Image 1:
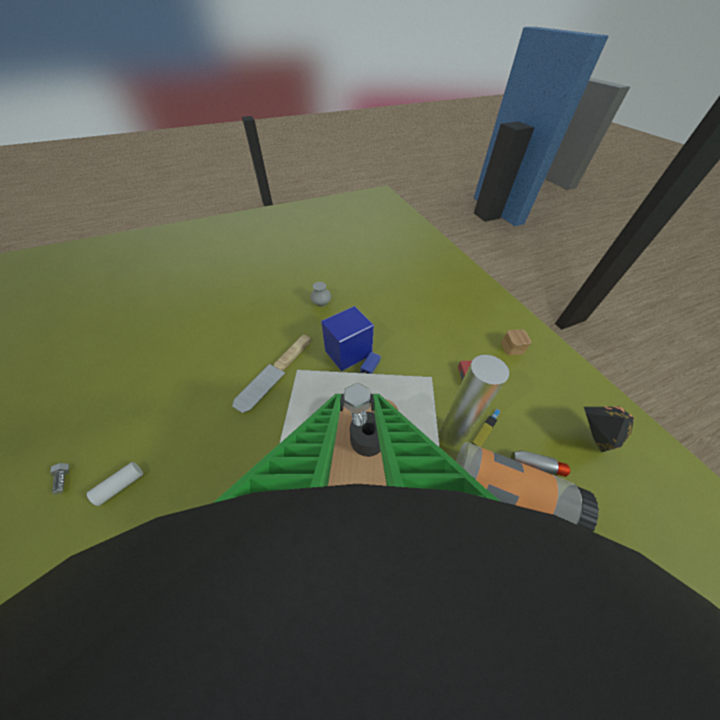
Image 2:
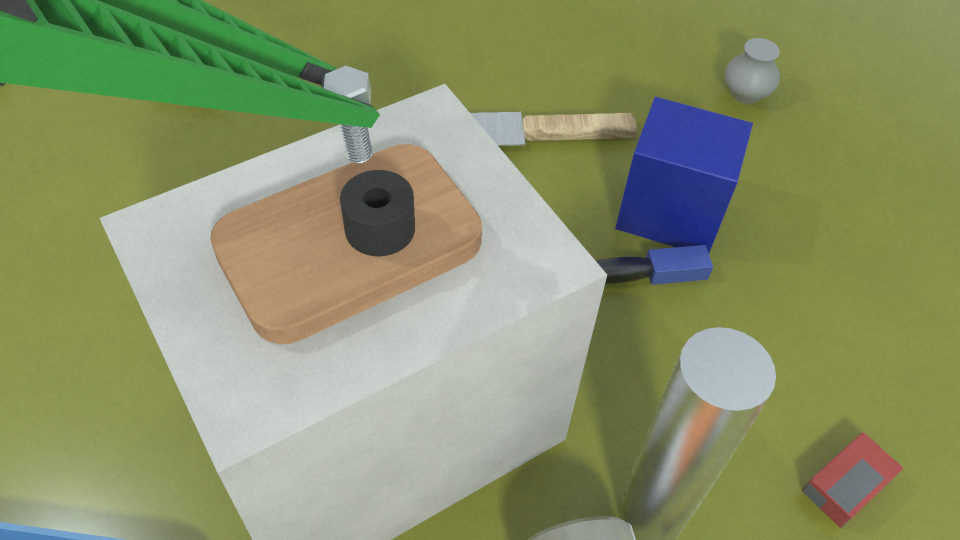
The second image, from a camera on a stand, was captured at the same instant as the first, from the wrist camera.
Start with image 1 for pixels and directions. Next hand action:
Tilt the held object's tail end 3° right and 3° to the far side, pivoting on its lower end. Shift the held object 5.5 mm right and 1.8 mm to the far side. Then push it straight in.
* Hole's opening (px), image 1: [368, 428]
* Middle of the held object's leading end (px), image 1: [359, 419]
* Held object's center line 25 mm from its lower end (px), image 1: [357, 397]
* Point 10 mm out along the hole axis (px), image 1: [369, 420]
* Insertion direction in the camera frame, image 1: [-0.01, 0.62, 0.78]
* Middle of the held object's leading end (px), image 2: [359, 154]
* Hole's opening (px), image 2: [376, 196]
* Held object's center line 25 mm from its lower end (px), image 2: [346, 90]
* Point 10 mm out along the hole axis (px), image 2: [374, 174]
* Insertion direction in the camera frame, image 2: [-0.03, 0.59, 0.81]
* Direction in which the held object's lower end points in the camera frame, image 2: [0.04, 0.60, 0.80]
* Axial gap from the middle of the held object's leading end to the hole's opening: 14.5 mm
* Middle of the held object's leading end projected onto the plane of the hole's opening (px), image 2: [363, 186]
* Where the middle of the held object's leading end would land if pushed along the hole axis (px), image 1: [359, 430]
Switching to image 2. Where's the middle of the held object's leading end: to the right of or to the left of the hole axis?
Left
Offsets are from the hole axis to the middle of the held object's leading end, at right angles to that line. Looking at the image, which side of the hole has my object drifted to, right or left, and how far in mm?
Left, 3.9 mm
